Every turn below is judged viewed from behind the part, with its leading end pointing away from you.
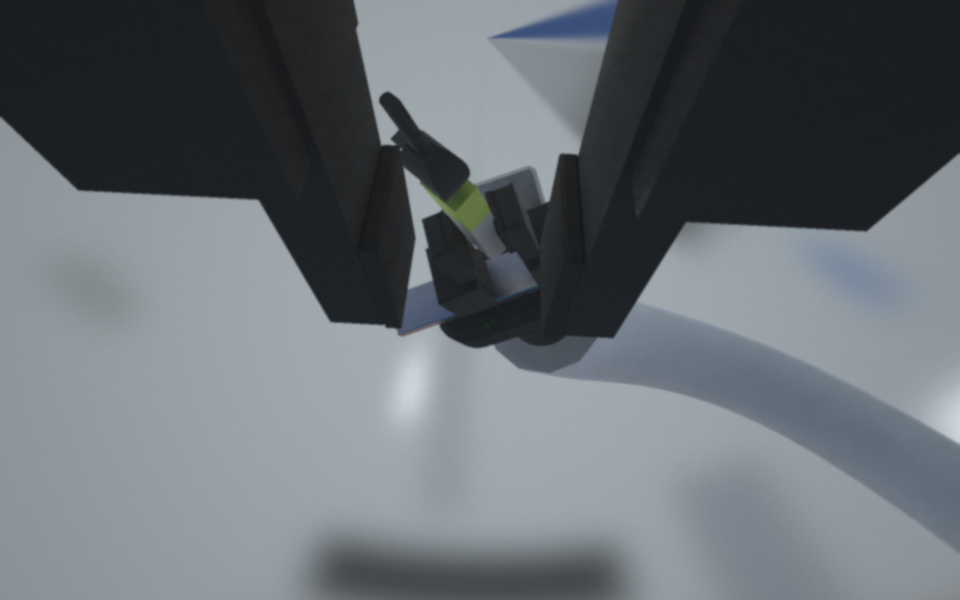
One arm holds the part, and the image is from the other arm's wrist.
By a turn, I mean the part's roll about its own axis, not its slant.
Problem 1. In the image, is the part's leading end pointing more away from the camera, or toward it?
Toward

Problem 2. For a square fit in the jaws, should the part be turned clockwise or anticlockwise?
Anticlockwise
